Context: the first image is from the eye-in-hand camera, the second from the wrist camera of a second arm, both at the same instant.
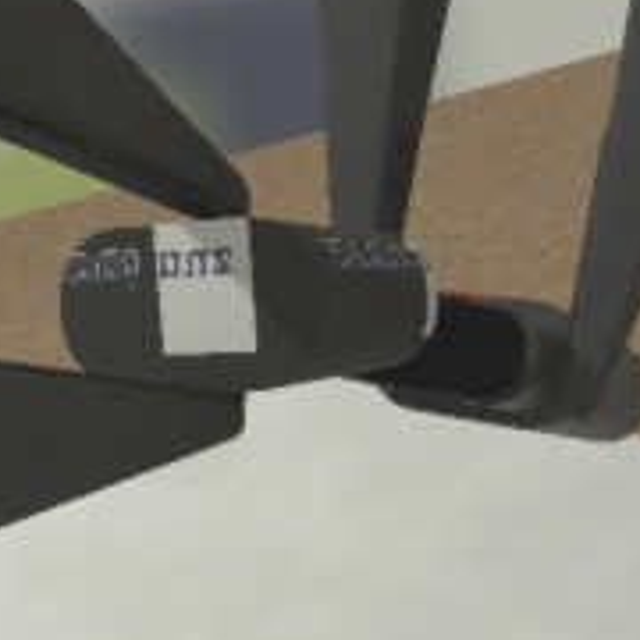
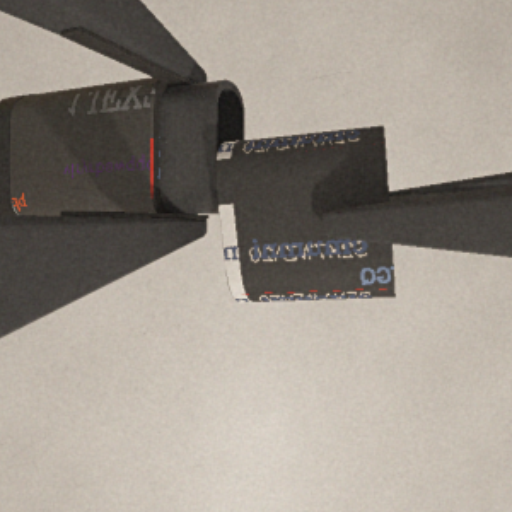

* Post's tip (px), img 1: [434, 344]
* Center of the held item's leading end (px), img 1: [322, 303]
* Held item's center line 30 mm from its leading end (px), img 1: [202, 308]
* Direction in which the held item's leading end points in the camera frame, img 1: [0.37, -0.17, 0.91]
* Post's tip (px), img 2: [231, 147]
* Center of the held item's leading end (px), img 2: [234, 222]
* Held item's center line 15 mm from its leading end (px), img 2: [301, 218]
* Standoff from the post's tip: 2.6 mm
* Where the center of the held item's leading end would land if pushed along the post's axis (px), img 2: [224, 222]
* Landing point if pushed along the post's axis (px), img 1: [331, 306]
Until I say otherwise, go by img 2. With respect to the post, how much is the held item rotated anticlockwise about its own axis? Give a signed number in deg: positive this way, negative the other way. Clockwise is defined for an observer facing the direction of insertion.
9.0
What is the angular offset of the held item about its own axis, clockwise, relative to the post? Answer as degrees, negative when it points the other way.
-9.0
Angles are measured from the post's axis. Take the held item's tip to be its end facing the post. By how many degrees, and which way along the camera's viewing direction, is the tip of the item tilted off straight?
10.3° toward the camera
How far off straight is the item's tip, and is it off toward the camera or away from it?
10.3°, toward the camera
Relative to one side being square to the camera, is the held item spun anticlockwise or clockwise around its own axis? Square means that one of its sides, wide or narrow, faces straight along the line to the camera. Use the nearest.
Anticlockwise
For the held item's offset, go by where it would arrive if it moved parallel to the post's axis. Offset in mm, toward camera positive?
4.9 mm
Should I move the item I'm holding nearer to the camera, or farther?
I should move it farther.
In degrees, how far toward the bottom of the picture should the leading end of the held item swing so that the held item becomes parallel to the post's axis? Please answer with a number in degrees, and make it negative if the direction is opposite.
-2.8
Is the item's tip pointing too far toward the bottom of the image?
Yes
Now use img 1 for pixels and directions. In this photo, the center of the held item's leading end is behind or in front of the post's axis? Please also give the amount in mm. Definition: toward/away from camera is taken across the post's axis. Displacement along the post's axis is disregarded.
Behind, 17.5 mm
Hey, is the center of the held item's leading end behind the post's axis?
Yes
